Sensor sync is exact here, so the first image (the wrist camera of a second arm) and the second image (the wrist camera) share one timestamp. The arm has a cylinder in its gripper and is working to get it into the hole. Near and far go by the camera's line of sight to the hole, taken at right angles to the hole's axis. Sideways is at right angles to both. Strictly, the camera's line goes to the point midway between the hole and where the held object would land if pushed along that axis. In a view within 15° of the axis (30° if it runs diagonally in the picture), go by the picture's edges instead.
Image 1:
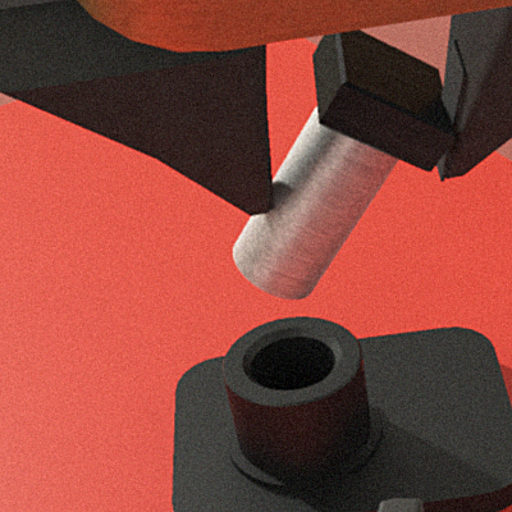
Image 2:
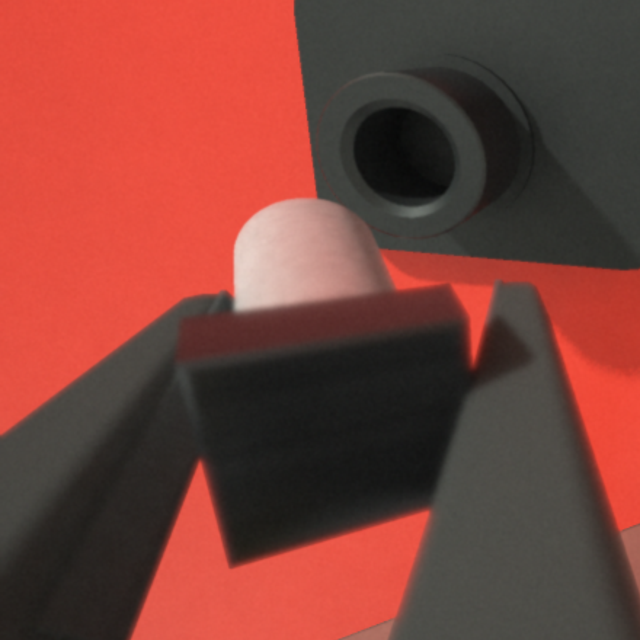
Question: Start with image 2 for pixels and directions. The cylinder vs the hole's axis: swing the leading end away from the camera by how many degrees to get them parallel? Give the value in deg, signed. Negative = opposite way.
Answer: -29

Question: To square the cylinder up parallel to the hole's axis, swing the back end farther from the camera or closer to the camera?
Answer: farther

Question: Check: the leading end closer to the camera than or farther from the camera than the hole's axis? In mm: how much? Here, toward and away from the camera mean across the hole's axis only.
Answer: 3.2 mm farther

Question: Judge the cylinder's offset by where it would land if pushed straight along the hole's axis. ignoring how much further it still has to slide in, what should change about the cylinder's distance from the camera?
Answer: make it closer
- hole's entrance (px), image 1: (292, 357)
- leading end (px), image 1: (274, 268)
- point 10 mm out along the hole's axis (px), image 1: (283, 312)
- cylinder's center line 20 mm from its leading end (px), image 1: (334, 171)
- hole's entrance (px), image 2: (400, 159)
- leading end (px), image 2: (309, 255)
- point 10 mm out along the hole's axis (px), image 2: (364, 172)
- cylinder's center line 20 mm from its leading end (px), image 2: (327, 334)
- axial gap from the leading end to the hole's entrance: 23.9 mm
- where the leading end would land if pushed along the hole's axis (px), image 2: (405, 206)
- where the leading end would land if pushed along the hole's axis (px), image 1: (294, 383)

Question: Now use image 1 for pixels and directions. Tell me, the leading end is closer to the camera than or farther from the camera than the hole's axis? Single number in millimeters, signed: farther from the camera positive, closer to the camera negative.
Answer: -6.9

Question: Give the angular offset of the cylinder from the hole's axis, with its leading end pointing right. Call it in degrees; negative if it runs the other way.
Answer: -33

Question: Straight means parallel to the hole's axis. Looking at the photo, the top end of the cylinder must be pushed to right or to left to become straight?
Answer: left
